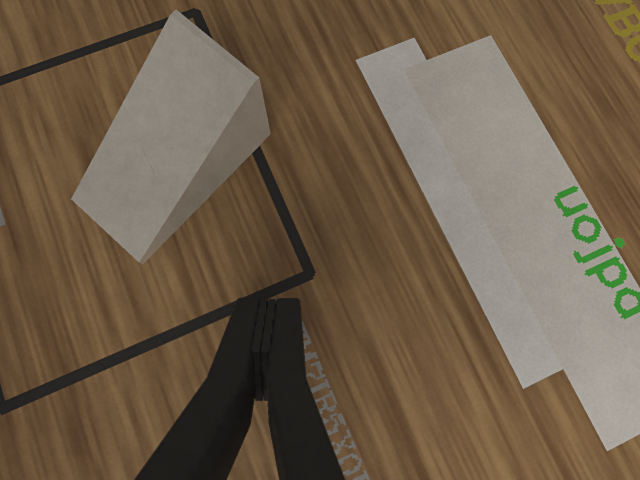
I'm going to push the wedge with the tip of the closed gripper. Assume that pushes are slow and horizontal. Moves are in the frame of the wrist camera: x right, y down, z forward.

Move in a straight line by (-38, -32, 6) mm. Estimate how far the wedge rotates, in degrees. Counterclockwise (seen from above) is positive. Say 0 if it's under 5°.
-27
